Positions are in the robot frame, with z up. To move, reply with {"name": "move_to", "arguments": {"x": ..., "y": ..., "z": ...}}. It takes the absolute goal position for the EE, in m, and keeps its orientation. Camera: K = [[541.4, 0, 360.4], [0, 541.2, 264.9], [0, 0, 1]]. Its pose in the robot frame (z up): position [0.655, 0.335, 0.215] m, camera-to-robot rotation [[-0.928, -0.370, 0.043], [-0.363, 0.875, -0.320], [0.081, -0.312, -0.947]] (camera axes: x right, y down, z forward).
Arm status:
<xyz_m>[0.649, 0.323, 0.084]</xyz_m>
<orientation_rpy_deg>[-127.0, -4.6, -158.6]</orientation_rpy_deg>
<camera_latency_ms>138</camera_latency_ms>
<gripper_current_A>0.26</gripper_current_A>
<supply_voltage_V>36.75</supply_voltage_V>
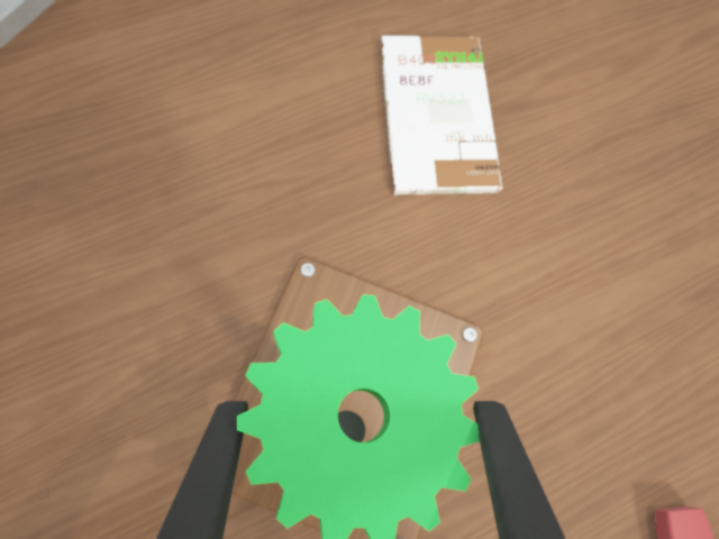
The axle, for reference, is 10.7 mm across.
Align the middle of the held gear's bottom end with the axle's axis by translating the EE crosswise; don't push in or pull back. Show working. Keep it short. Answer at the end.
Now at [0.649, 0.323, 0.084]
Move by [0.000, 0.003, 0.000]
x: 0.649 + 0.000 = 0.649
y: 0.323 + 0.003 = 0.326
z: 0.084 + 0.000 = 0.084
Final answer: {"name": "move_to", "arguments": {"x": 0.649, "y": 0.326, "z": 0.084}}
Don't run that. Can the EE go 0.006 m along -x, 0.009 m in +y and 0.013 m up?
{"name": "move_to", "arguments": {"x": 0.643, "y": 0.332, "z": 0.097}}
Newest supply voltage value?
36.75 V
